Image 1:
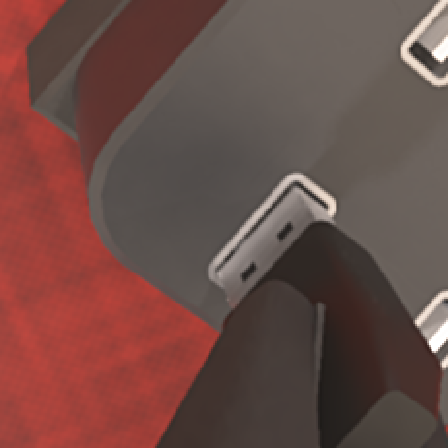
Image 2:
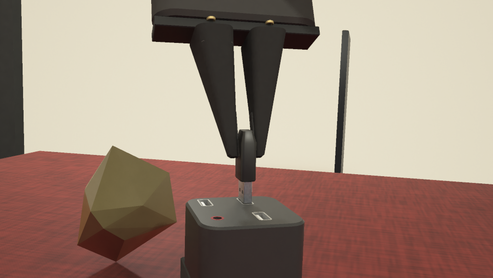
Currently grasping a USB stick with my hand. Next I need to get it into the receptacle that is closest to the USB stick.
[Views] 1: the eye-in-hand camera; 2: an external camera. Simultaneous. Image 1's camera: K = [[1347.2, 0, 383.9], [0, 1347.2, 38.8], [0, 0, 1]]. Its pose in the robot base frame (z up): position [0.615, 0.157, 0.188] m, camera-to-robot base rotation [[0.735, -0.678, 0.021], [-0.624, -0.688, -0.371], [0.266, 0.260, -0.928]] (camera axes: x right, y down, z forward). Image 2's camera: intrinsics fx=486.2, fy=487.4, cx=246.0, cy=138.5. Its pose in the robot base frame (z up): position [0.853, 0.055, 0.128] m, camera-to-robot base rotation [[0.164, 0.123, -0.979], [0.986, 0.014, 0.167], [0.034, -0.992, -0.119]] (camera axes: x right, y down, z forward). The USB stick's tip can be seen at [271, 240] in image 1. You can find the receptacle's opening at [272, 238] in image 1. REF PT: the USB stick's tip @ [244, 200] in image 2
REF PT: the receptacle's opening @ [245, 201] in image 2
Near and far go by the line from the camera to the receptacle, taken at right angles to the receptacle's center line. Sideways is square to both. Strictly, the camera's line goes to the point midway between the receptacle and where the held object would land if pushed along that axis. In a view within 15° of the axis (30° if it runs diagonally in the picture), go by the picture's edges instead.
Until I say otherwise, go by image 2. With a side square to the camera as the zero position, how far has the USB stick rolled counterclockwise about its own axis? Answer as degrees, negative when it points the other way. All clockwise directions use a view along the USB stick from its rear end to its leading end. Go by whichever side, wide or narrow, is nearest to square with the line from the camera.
15
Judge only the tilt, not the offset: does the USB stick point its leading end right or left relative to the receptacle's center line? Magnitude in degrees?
1 deg right
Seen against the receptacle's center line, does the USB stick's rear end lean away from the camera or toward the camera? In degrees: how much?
0 deg
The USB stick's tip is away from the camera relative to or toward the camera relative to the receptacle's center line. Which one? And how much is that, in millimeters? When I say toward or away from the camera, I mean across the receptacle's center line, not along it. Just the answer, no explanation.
0.1 mm away
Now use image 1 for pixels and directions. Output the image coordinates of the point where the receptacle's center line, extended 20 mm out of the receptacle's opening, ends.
[315, 328]
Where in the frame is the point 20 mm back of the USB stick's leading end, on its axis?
[317, 333]
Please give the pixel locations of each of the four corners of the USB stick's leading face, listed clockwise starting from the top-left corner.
[295, 184], [326, 209], [248, 296], [216, 272]
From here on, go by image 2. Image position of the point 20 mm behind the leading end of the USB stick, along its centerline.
[245, 164]
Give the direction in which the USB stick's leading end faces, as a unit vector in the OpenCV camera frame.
[-0.02, 0.99, 0.12]
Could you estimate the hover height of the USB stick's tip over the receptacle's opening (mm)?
0.2
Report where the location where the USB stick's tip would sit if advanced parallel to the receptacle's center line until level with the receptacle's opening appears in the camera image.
[244, 201]
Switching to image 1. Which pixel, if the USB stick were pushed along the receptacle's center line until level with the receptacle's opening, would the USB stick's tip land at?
[271, 240]
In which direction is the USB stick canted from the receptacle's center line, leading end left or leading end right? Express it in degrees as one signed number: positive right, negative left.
0
